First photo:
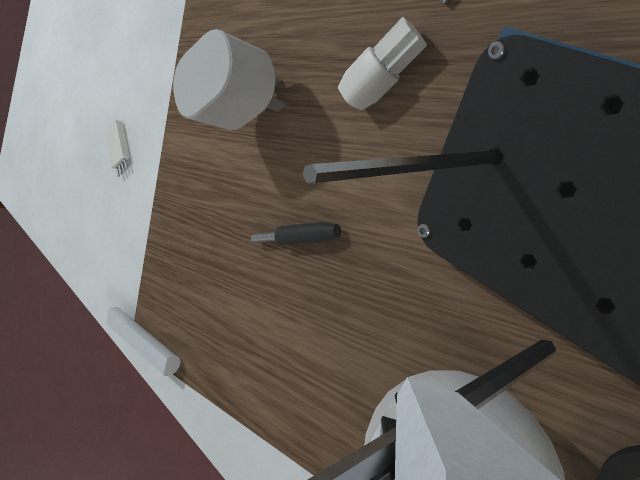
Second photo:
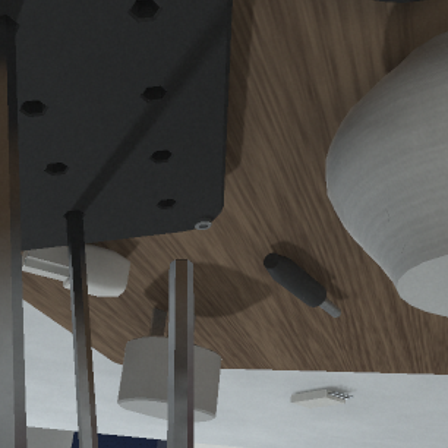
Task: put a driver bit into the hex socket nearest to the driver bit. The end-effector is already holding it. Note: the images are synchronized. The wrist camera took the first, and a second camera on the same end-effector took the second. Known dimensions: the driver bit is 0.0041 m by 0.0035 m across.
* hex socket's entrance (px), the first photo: (604, 306)
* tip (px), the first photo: (546, 348)
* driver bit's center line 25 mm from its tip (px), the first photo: (499, 379)
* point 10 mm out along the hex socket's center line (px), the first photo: (591, 316)
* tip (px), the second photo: (181, 262)
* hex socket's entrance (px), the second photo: (154, 94)
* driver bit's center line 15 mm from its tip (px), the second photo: (181, 347)
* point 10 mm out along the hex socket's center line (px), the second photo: (160, 139)
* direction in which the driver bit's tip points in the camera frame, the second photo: [0.00, -0.92, 0.40]
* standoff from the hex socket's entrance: 34 mm
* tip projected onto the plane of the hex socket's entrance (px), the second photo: (160, 97)
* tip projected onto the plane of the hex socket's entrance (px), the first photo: (598, 307)

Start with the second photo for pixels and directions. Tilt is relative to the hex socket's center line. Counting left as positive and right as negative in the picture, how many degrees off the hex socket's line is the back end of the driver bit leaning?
7°

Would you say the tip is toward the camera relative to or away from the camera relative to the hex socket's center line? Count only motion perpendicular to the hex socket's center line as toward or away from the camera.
away

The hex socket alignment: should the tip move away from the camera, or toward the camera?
toward

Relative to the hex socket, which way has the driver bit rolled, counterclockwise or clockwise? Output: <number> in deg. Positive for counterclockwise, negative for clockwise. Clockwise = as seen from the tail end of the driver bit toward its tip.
-2

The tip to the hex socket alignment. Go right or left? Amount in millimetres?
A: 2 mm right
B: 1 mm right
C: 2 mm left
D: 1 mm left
D

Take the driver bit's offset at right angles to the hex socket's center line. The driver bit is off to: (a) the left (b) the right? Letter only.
b

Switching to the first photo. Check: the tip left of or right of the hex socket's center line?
left

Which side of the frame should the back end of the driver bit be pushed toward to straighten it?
Left

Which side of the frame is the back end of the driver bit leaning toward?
Right
